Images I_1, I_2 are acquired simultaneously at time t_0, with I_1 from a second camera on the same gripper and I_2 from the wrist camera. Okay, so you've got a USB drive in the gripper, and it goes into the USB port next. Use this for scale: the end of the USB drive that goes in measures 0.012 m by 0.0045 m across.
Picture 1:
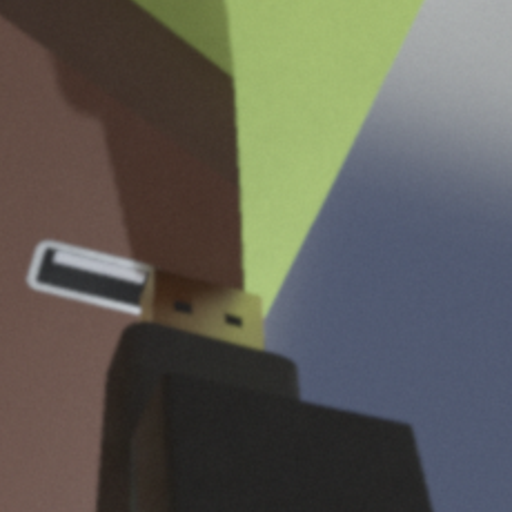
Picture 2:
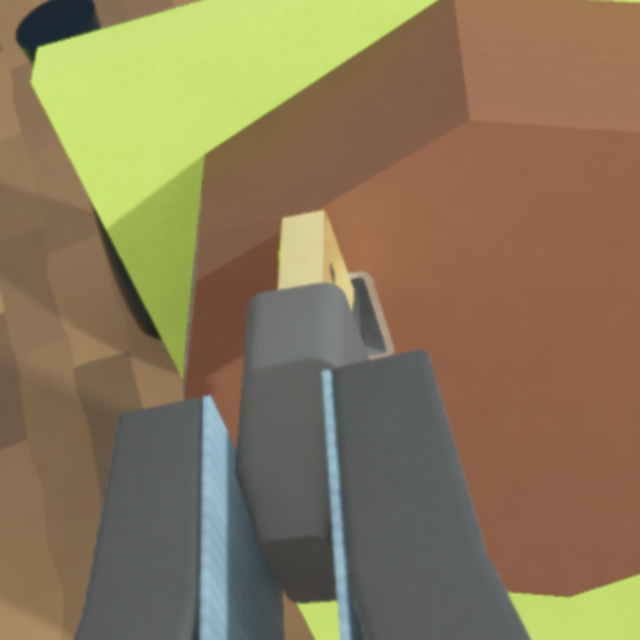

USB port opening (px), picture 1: [97, 278]
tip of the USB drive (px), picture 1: [200, 297]
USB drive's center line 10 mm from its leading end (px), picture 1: [201, 358]
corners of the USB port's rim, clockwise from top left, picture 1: [45, 245], [161, 274], [147, 309], [34, 282]
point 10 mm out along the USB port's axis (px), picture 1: [93, 342]
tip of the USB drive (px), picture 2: [318, 253]
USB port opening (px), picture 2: [353, 319]
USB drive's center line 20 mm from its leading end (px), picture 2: [312, 408]
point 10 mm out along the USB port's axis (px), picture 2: [356, 390]
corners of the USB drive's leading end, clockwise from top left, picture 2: [281, 217], [325, 208], [353, 288], [311, 296]
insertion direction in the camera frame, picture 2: [0.08, -0.79, 0.60]
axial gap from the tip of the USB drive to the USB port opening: 0.4 mm
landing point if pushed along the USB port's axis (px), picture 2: [318, 251]
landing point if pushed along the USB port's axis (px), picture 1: [200, 295]
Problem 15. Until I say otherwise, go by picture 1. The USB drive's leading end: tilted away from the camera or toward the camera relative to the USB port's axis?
away
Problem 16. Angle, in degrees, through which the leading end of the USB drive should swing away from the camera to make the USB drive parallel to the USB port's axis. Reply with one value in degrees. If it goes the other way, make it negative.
-2.8
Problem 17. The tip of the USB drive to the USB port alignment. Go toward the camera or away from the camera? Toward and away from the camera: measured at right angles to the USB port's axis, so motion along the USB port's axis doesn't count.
toward
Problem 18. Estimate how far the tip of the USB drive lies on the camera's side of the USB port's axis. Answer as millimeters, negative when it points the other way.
-2.0
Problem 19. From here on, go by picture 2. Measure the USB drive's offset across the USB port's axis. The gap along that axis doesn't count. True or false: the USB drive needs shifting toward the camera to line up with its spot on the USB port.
False
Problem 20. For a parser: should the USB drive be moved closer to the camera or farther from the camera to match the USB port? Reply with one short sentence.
It should be moved farther from the camera.
